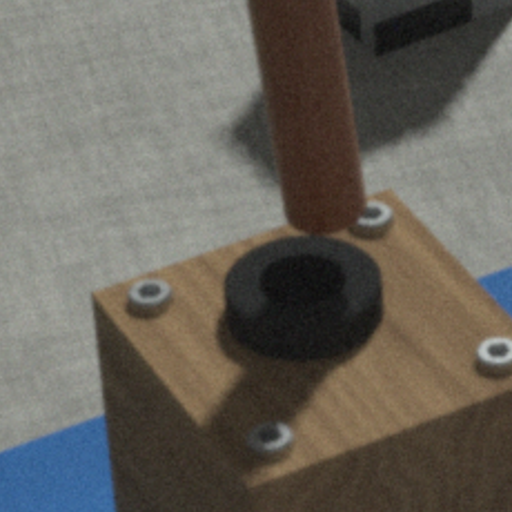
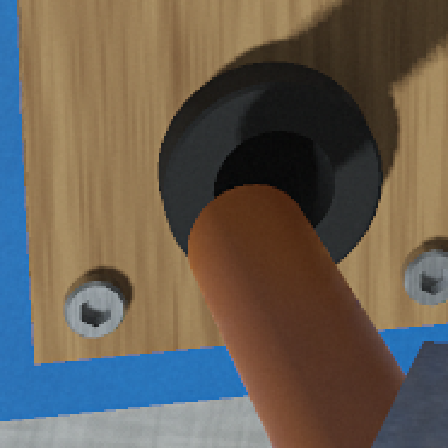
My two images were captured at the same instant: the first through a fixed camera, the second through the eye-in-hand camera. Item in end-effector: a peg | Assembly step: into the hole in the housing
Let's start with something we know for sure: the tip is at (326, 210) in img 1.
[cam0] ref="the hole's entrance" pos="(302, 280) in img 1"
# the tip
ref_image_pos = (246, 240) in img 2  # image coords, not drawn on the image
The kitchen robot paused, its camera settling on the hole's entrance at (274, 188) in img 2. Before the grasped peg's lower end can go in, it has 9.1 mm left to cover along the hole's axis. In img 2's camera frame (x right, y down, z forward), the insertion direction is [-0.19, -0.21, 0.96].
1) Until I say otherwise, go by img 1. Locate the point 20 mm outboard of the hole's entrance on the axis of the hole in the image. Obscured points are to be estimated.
(292, 147)
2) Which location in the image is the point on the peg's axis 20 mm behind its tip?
(304, 82)
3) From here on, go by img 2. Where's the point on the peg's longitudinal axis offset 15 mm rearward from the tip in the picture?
(294, 328)
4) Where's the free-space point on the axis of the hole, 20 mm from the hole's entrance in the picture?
(315, 303)
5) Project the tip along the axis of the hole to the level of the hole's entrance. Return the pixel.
(232, 191)
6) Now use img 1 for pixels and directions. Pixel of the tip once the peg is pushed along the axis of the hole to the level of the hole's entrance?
(330, 271)
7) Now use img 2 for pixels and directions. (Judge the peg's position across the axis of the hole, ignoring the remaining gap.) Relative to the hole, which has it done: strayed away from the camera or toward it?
toward
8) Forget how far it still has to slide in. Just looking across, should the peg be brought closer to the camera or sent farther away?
farther away
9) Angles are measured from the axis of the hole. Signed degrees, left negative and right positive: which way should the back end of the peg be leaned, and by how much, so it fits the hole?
-5.7°
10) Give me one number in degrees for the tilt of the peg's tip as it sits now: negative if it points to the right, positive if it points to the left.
+5.7°
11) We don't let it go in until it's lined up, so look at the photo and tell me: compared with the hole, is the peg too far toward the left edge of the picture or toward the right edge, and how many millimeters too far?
Toward the left edge, 4 mm
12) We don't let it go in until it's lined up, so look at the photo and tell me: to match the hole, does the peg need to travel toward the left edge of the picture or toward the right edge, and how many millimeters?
Toward the right edge, 4 mm
